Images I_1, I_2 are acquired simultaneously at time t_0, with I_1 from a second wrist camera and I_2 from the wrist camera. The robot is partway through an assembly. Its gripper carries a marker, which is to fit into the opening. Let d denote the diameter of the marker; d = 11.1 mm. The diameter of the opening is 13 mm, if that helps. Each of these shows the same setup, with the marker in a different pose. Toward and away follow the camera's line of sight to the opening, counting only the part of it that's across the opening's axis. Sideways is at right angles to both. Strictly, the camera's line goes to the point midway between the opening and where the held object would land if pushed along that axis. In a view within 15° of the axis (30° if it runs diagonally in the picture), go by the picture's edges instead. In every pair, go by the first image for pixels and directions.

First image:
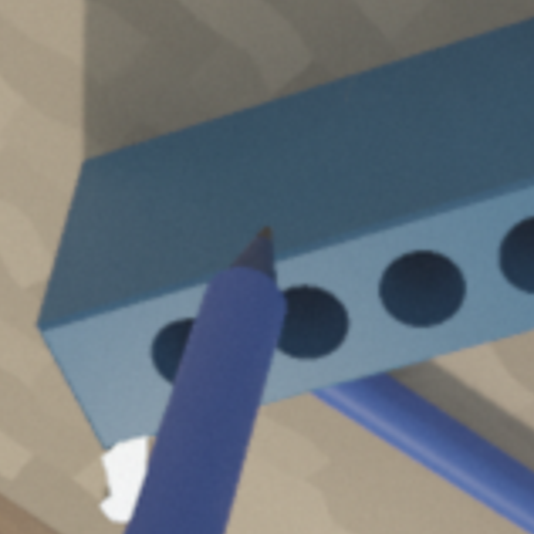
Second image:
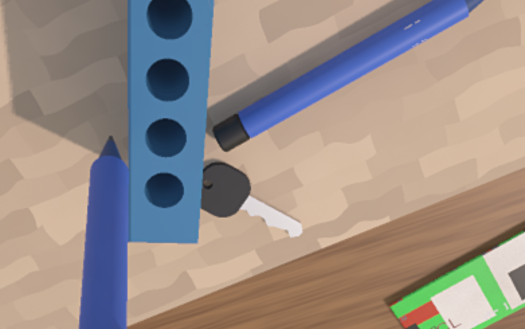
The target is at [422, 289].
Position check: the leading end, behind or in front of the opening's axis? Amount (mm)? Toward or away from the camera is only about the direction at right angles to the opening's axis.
10 mm in front
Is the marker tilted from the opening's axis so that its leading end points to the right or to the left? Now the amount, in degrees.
6 degrees right

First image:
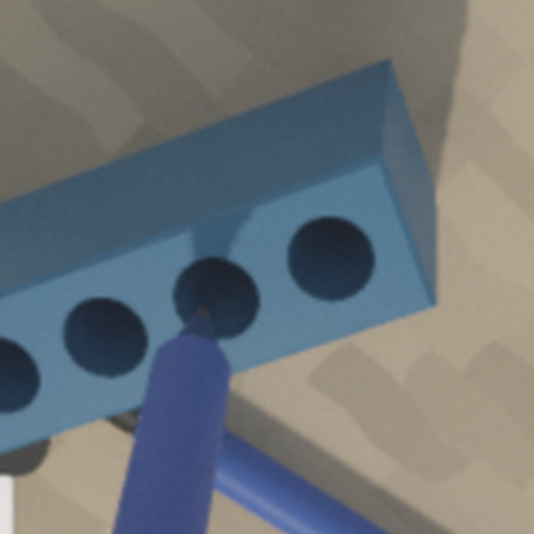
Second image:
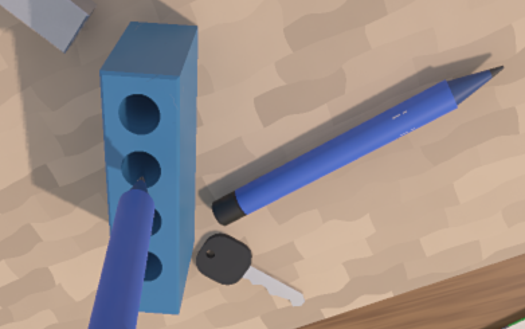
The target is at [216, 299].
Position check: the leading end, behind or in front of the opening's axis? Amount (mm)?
2 mm behind
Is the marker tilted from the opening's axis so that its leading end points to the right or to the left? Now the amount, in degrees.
3 degrees left

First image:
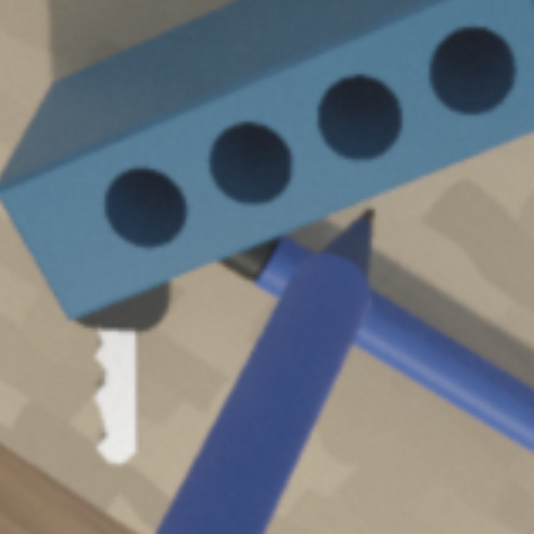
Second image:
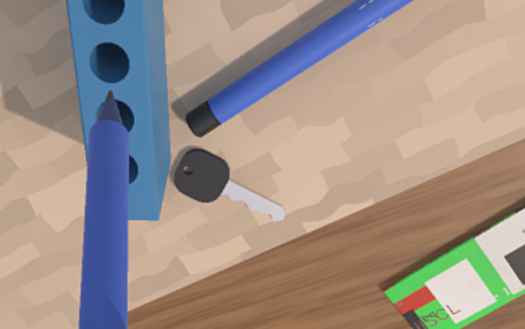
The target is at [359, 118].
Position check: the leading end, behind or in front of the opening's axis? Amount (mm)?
4 mm behind
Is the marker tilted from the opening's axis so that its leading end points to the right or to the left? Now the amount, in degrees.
14 degrees right

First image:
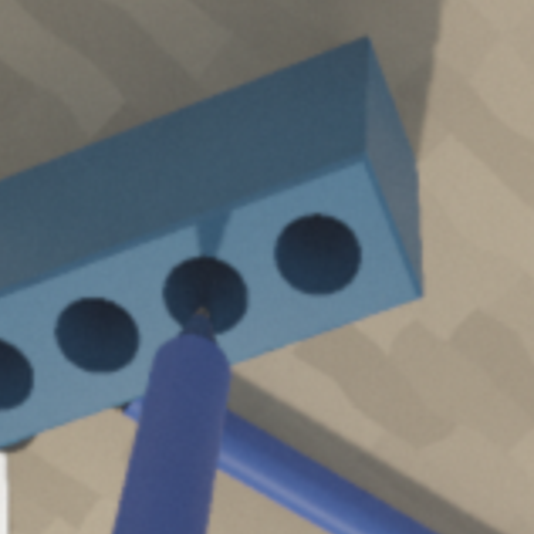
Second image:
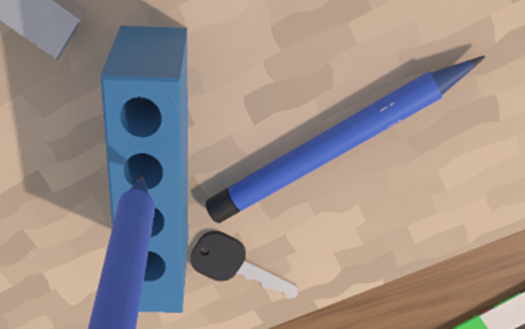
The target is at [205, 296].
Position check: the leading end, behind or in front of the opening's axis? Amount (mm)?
0 mm
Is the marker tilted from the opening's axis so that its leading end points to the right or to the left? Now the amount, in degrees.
0 degrees

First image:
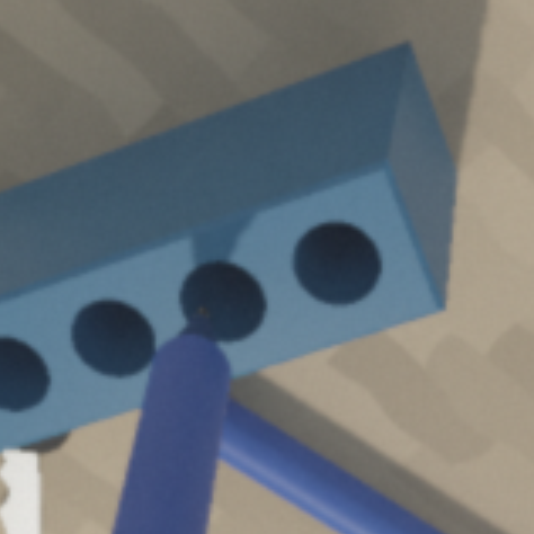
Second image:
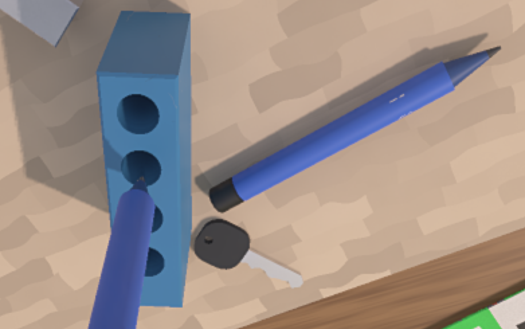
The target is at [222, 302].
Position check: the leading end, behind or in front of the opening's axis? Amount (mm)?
2 mm behind
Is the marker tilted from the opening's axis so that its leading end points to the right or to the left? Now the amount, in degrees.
4 degrees left

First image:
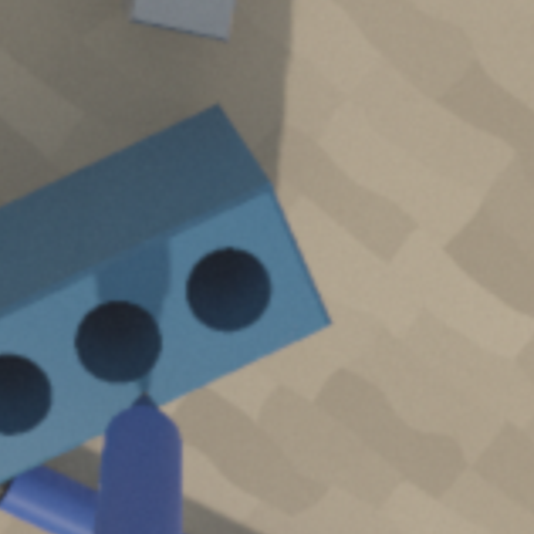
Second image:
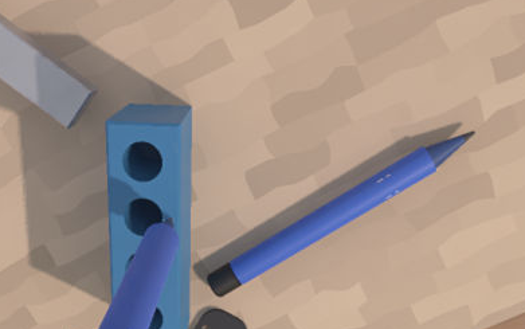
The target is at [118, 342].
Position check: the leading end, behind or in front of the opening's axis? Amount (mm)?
9 mm behind
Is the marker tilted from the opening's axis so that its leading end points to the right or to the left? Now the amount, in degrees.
7 degrees right
